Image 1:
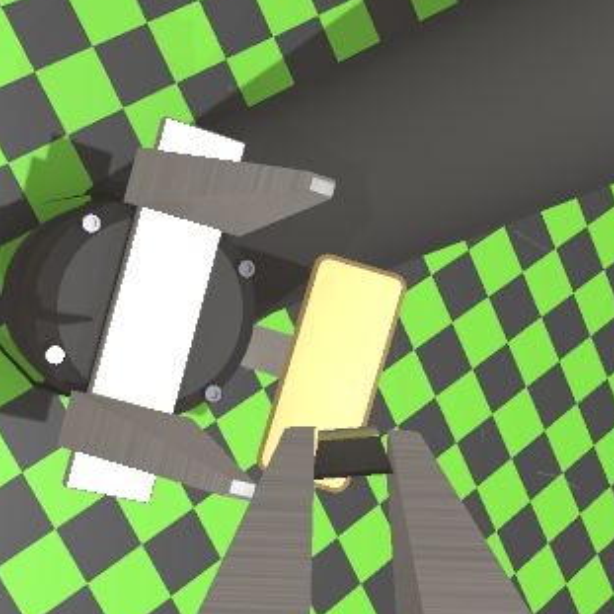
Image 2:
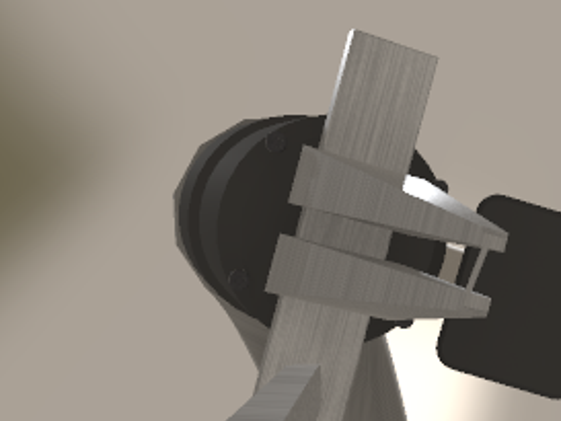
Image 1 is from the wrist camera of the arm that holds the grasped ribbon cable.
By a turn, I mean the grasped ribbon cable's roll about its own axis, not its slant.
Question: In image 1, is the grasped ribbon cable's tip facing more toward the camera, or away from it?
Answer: Away

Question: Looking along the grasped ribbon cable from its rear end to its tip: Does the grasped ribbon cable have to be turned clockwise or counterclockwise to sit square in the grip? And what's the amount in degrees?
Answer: 7° clockwise
